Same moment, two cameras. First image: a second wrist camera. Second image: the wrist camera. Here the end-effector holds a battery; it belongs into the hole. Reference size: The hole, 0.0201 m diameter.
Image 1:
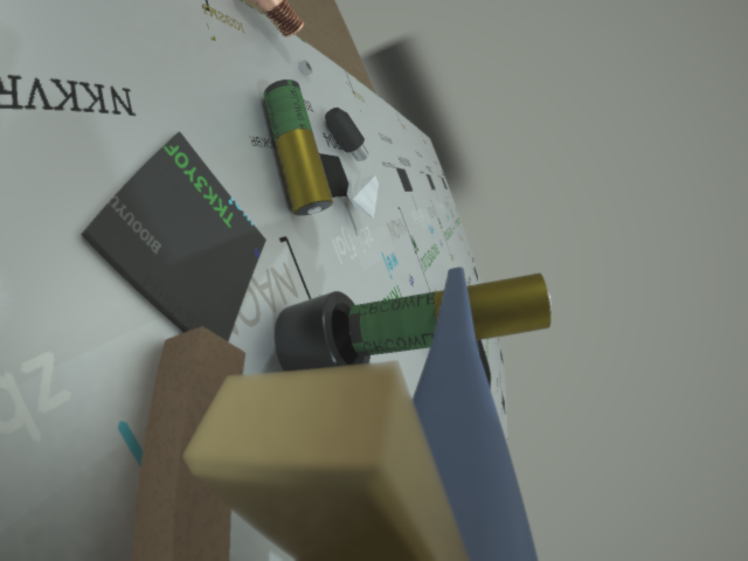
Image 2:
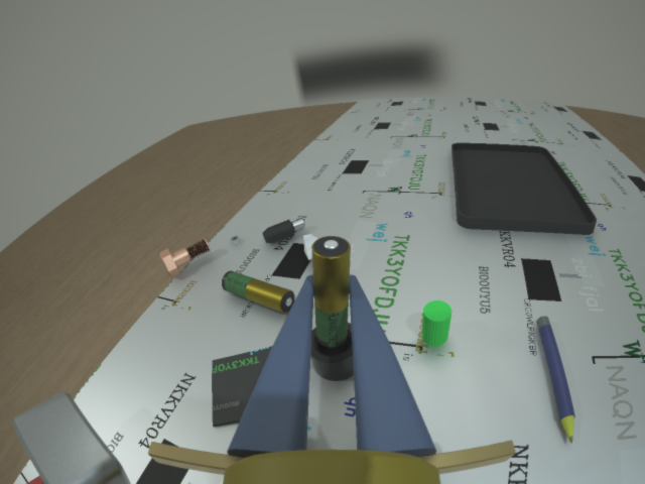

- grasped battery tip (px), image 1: [357, 330]
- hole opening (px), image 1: [349, 335]
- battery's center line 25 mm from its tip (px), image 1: [427, 320]
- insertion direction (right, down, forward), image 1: [-0.89, 0.29, 0.34]
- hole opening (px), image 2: [333, 340]
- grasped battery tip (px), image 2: [331, 335]
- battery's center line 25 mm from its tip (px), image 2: [331, 306]
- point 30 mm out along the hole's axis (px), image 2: [325, 305]
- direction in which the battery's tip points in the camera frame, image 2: [0.02, 0.83, 0.56]
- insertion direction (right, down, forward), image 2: [0.17, 0.81, 0.56]
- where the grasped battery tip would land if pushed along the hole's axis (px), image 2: [332, 339]
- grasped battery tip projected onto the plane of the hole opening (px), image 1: [349, 333]
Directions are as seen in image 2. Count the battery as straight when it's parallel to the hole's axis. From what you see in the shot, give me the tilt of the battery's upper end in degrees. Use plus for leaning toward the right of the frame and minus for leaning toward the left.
8°
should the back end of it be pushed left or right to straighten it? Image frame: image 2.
left
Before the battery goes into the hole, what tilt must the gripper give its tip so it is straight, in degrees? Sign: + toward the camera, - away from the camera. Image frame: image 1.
-5°
